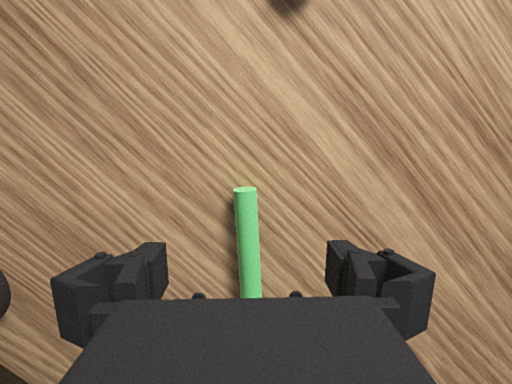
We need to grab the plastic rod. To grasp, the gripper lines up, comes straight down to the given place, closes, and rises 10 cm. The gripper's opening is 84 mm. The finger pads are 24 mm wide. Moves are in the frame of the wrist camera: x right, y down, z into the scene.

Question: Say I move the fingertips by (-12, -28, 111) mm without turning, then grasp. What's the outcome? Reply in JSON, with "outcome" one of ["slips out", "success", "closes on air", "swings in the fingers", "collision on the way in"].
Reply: {"outcome": "success"}
